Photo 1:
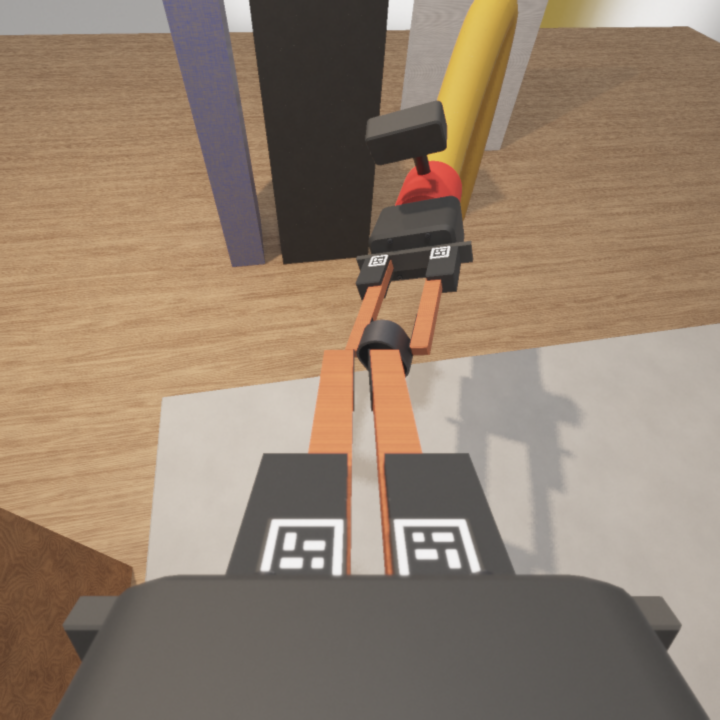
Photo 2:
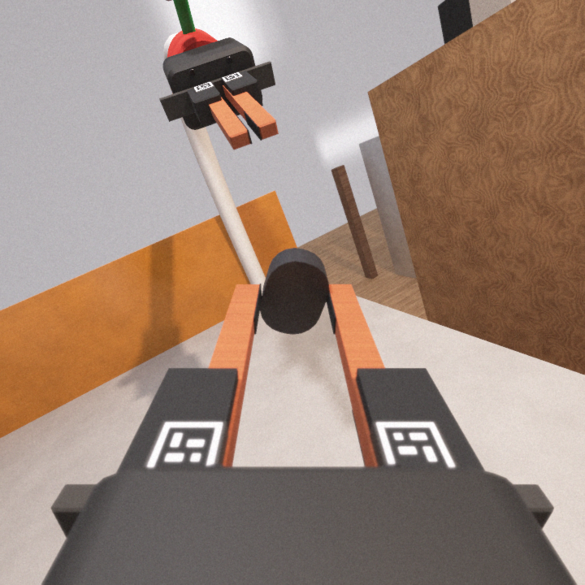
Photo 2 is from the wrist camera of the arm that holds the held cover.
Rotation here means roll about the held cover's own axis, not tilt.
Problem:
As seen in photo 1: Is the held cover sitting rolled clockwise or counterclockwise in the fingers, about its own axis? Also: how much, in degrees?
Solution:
Counterclockwise, 17 degrees
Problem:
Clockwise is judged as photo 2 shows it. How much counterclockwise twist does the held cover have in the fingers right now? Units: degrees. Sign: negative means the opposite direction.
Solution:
-17
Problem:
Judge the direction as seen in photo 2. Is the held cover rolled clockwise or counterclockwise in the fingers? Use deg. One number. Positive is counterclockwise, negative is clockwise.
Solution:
-17
